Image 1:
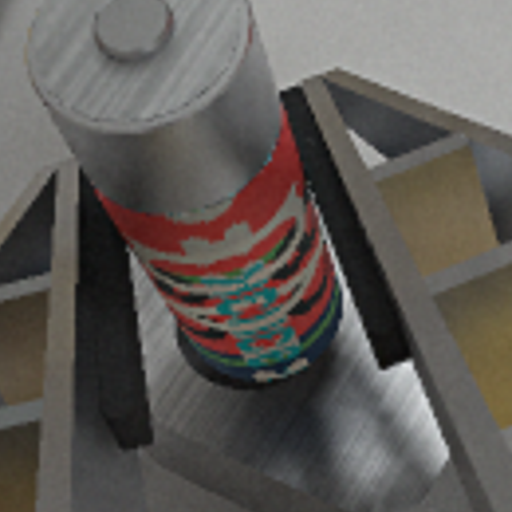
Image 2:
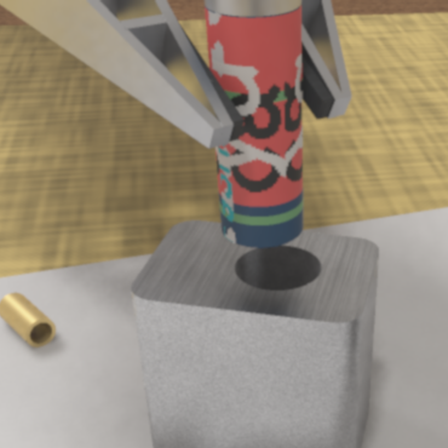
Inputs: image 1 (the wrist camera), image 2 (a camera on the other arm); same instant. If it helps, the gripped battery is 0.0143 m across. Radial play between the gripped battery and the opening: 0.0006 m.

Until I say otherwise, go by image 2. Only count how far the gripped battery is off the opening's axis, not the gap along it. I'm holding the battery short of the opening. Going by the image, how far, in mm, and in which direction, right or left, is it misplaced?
2.6 mm, left
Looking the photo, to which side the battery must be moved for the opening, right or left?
Right
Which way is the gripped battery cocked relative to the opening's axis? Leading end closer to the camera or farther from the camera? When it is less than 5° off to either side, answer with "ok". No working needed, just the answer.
ok
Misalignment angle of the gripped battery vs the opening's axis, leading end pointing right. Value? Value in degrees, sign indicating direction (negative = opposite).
1
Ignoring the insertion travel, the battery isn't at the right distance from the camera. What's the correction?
Bring it closer to the camera.
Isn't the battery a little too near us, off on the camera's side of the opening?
No
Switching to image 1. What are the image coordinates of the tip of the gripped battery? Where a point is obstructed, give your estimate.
[264, 310]
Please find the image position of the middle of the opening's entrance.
[254, 317]
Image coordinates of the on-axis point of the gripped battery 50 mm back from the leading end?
[136, 32]
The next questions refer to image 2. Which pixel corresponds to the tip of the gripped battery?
[262, 228]
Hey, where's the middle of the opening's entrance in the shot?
[278, 266]
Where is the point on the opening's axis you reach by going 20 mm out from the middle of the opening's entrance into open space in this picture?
[276, 163]
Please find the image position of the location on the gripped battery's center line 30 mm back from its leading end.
[255, 57]
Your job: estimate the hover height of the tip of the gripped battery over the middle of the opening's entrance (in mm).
7.0 mm
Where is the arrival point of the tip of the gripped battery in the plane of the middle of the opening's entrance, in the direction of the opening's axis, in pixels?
[263, 263]
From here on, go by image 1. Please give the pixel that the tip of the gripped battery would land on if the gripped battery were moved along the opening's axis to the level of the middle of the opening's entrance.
[276, 334]
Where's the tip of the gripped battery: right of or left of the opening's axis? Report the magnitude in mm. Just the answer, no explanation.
right, 1.1 mm
